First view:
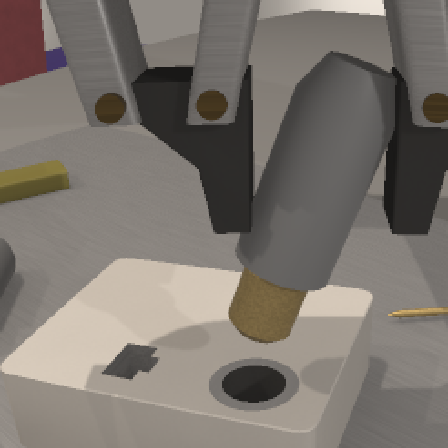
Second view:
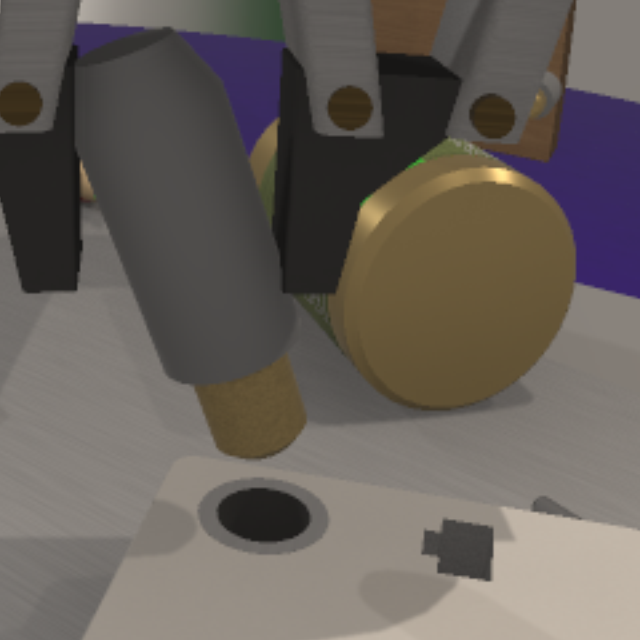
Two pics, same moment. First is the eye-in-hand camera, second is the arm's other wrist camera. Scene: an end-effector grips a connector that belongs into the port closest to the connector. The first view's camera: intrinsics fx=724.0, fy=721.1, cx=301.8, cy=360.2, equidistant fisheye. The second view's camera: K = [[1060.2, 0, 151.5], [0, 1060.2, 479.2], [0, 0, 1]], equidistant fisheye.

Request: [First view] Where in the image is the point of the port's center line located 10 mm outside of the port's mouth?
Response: x=252, y=338
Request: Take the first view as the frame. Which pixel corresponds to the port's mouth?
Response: x=254, y=383
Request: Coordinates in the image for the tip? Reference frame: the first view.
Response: x=256, y=329
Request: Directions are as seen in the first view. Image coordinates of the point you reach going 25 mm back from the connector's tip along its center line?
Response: x=304, y=208
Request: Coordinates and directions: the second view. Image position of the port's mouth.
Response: x=263, y=514
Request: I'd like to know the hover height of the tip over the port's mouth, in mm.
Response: 12
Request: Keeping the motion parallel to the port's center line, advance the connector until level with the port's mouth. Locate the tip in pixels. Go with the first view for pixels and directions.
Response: x=257, y=382
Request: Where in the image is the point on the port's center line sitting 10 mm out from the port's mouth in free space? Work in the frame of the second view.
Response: x=269, y=449
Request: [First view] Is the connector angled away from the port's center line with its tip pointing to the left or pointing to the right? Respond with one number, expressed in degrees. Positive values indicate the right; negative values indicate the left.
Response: -20
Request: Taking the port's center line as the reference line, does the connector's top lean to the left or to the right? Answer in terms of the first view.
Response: right
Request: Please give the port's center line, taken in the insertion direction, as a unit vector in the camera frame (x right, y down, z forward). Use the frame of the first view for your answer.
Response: [-0.01, 0.83, 0.55]
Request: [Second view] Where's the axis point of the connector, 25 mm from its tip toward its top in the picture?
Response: x=202, y=261
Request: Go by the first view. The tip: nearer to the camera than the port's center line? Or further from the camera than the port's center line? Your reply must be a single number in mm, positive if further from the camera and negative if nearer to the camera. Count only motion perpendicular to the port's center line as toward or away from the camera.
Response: 0
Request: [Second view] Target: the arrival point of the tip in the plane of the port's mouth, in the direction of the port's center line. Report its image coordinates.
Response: x=258, y=516
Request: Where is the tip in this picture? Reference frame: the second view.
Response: x=264, y=439
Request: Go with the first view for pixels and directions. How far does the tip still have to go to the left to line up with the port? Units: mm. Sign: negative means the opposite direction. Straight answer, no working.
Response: 1
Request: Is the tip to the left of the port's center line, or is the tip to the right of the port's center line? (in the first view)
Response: right
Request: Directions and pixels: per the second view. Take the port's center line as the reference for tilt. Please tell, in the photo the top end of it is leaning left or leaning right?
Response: left
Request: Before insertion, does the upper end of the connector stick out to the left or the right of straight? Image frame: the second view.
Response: left
